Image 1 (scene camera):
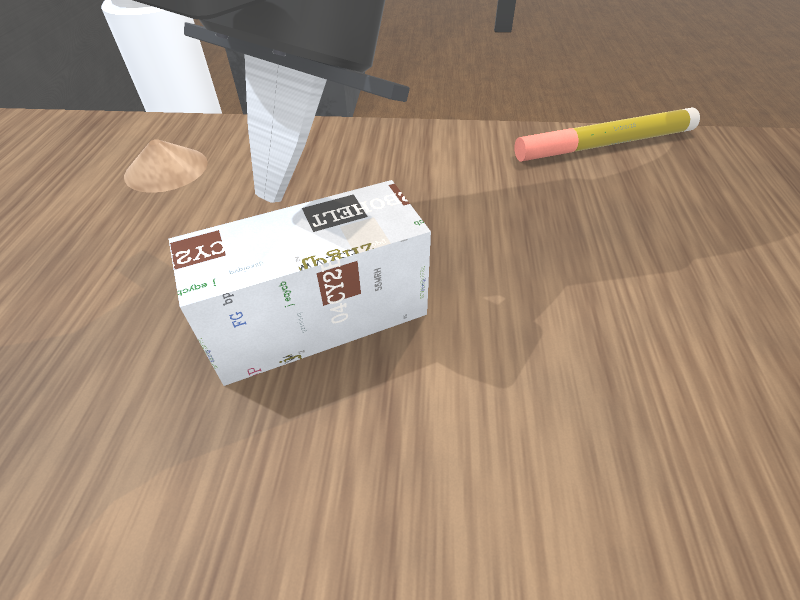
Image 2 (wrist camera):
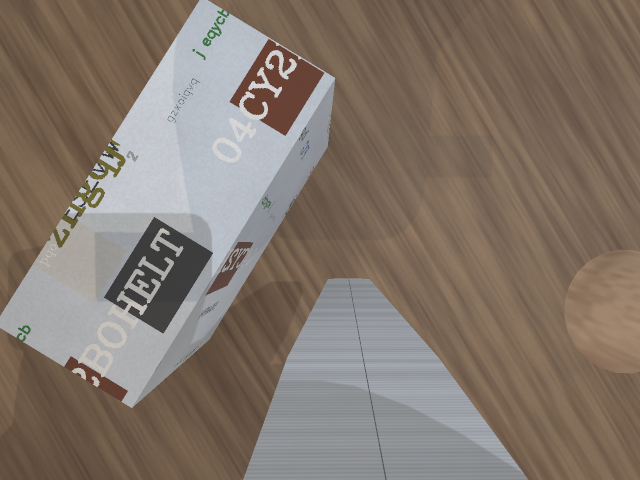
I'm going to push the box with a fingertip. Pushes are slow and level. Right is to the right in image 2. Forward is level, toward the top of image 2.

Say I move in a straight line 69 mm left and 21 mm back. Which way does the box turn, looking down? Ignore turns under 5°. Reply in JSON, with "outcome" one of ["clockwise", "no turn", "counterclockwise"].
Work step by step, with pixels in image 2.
The push goes from (348, 284) to (128, 352).
In image 2, it goes mostly left.
The center of mass is at (206, 211). Projected to the push's height, it's at (194, 207).
The push's line passes below the center of mass.
Pushing left, below the center of mass, turns it clockwise.
Answer: {"outcome": "clockwise"}

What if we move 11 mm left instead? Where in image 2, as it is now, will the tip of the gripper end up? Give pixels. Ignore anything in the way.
(314, 284)

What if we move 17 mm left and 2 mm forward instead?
(295, 279)

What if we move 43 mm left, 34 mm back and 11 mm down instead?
(223, 375)

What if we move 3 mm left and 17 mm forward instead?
(338, 231)

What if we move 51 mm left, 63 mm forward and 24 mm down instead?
(214, 121)
